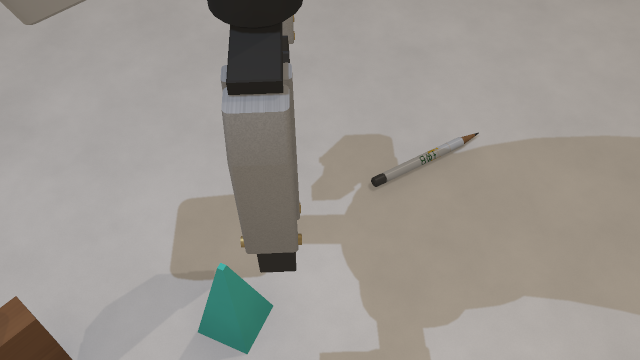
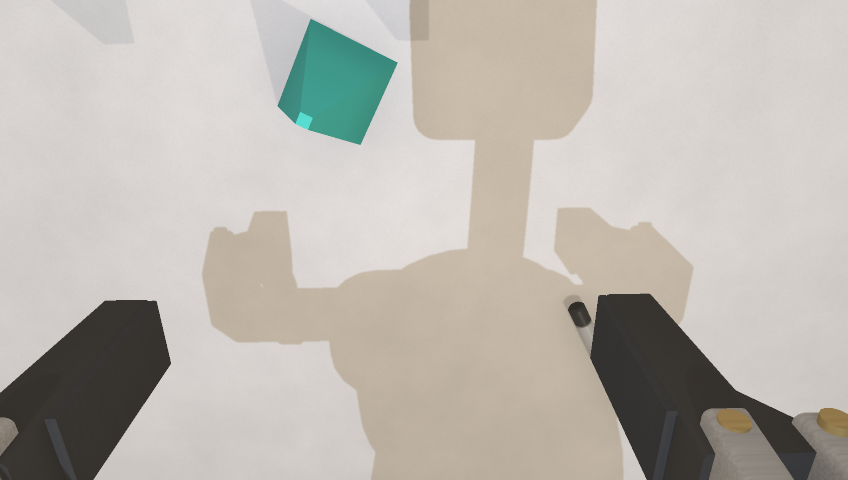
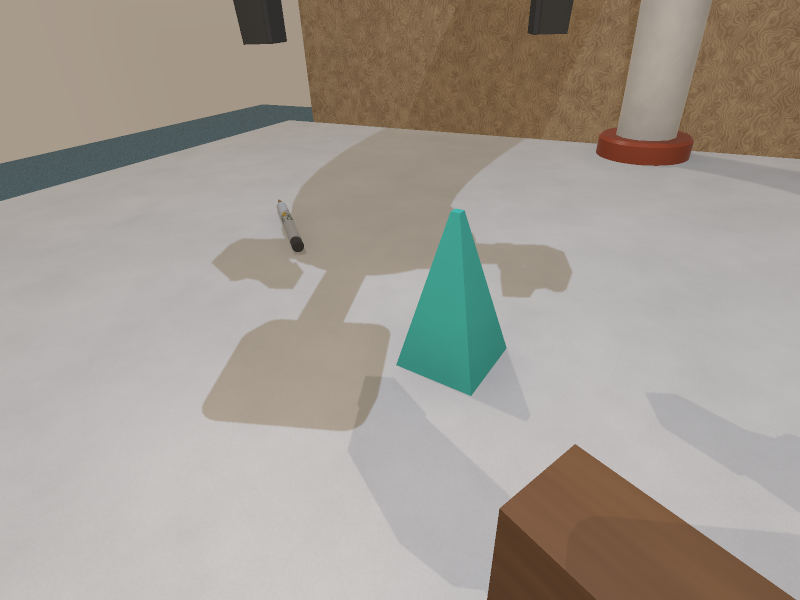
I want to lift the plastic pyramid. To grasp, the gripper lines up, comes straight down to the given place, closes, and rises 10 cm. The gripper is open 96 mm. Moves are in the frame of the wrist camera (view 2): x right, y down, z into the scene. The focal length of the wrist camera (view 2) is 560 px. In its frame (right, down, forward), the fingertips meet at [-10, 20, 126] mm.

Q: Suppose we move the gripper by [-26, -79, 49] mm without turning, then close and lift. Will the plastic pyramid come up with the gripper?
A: No

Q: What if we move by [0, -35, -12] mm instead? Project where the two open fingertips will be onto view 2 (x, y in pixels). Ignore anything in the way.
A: [137, 170] and [611, 165]

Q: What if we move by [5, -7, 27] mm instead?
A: [229, 289] and [582, 284]

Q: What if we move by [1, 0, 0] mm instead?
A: [171, 332] and [600, 326]
